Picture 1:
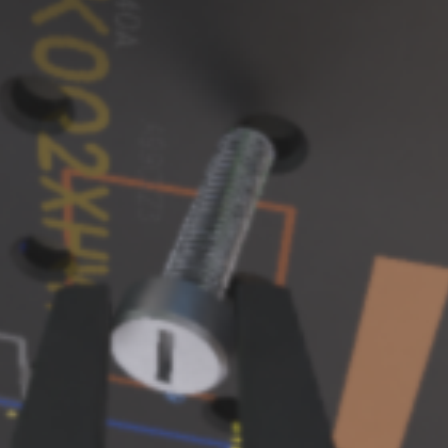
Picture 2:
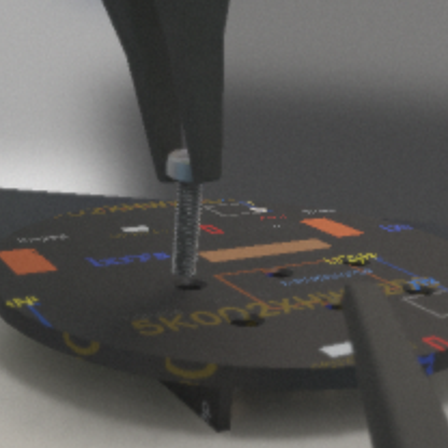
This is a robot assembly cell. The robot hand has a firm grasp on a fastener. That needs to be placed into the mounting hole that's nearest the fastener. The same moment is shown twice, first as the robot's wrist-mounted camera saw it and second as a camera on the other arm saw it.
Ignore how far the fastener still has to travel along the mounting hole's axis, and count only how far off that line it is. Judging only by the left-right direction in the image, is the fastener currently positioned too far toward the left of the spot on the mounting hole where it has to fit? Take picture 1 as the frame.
Yes
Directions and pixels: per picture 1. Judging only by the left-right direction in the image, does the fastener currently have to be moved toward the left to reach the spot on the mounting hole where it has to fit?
No
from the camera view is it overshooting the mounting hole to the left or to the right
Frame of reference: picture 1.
to the left
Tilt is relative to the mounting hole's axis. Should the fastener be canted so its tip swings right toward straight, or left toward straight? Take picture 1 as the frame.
Left
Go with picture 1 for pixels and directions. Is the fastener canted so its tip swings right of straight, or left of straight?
Right
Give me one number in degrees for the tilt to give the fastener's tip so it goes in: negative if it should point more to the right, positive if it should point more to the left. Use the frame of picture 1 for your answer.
+6°
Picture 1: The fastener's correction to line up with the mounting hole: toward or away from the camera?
Away
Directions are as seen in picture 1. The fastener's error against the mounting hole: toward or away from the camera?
Toward
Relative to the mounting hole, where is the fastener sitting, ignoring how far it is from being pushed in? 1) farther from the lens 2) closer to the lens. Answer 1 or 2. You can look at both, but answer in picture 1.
2
